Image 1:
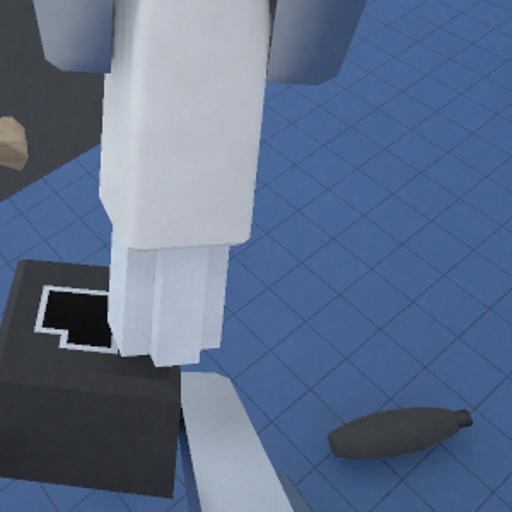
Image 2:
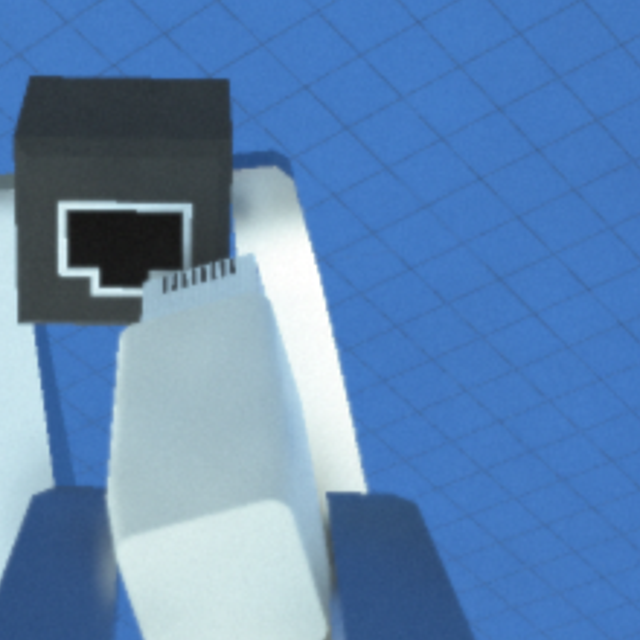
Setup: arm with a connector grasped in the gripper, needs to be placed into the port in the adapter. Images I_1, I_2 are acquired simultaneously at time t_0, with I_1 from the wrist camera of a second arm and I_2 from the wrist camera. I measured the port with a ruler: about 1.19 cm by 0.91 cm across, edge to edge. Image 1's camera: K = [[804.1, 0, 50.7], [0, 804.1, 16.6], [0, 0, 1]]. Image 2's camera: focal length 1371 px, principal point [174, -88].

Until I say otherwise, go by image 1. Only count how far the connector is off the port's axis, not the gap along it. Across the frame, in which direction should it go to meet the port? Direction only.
left
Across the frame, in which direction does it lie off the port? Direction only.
right
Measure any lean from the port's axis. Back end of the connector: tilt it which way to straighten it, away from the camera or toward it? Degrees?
Toward the camera, 6.4°
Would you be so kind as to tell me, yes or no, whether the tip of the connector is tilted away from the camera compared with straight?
No
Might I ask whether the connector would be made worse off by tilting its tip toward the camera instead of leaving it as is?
Yes
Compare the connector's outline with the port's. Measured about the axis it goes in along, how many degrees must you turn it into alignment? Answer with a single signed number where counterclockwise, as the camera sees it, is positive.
-17.3 degrees
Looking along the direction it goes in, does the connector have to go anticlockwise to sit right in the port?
No
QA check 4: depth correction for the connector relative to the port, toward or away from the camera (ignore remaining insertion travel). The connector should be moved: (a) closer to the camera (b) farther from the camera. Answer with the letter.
b
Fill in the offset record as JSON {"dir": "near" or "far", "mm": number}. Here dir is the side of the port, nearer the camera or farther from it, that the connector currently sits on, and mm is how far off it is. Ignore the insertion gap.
{"dir": "near", "mm": 5.0}
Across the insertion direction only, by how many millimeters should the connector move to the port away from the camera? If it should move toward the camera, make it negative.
+5.0 mm
